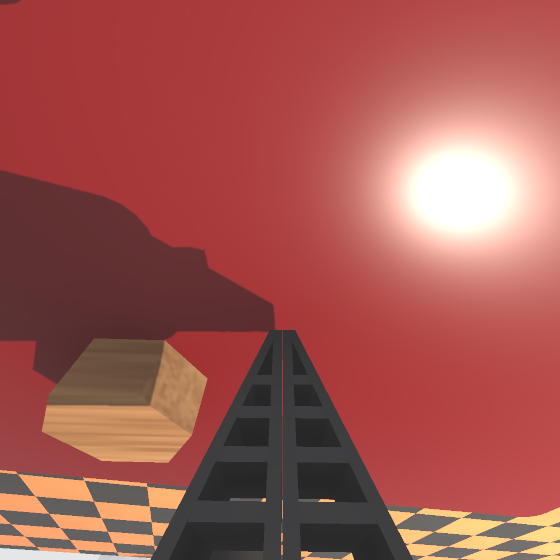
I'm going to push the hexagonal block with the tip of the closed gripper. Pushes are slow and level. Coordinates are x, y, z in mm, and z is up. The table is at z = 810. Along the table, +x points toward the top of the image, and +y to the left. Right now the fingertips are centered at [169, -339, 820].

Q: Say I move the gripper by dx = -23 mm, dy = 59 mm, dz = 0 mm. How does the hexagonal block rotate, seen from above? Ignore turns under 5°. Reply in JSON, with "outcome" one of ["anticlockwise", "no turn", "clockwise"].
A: {"outcome": "anticlockwise"}

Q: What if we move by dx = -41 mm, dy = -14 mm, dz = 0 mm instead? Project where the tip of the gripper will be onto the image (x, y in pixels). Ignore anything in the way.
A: [314, 410]

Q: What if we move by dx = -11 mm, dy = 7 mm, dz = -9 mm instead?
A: [263, 344]

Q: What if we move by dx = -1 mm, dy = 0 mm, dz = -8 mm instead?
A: [282, 327]
